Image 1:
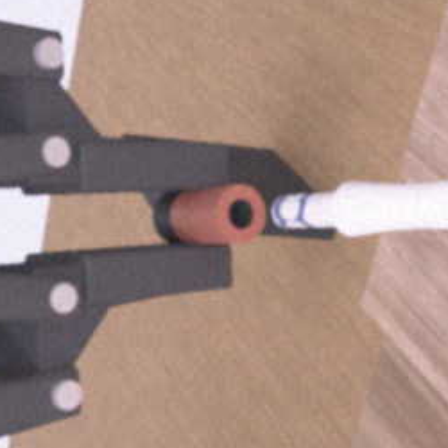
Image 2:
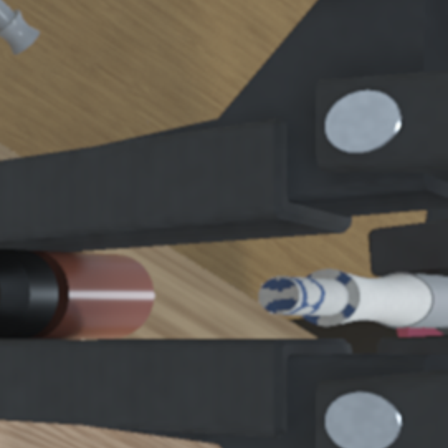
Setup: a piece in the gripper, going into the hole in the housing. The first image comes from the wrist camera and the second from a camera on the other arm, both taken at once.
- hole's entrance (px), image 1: [241, 214]
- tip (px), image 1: [284, 211]
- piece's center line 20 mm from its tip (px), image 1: [380, 207]
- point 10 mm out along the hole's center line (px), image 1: [275, 212]
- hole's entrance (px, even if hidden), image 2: [113, 296]
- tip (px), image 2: [278, 295]
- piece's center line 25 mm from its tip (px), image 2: [358, 298]
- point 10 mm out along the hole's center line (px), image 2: [161, 296]
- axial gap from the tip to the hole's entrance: 2.28 cm
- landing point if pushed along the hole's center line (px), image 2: [174, 293]
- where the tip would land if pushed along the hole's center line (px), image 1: [204, 216]
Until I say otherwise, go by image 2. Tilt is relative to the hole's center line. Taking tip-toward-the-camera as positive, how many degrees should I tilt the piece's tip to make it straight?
-3.9 degrees
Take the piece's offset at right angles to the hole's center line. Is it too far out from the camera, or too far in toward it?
Too far in toward the camera, 7.2 mm.
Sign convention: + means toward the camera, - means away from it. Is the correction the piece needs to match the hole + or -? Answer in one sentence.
The correction is -.
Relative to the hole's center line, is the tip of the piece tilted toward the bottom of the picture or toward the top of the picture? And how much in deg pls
0.6° up
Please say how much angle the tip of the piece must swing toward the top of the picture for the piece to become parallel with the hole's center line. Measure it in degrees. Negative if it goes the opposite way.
-0.6
